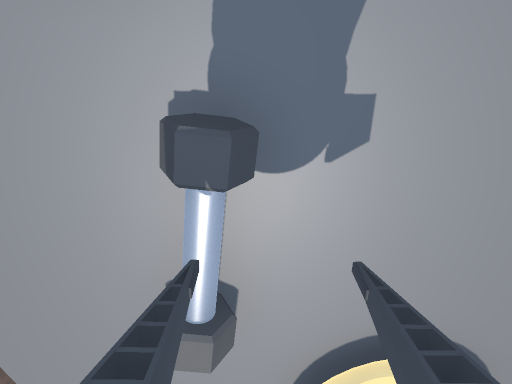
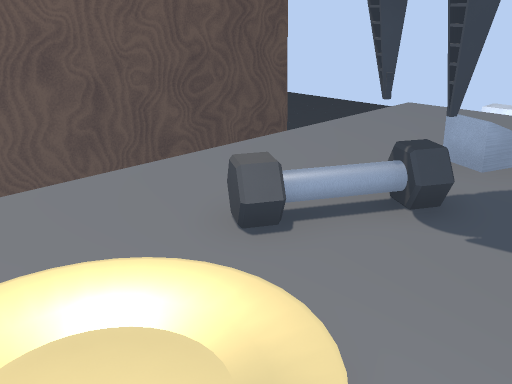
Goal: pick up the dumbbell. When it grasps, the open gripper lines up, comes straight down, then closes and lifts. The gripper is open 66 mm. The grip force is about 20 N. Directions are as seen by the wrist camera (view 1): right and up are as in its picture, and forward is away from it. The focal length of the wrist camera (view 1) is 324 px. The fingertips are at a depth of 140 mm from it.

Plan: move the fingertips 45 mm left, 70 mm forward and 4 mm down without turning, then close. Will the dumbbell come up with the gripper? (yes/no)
yes

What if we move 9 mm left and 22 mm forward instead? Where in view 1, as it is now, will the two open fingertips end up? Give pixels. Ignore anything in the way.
[189, 254] and [321, 256]

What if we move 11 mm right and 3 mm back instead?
[223, 266] and [380, 268]
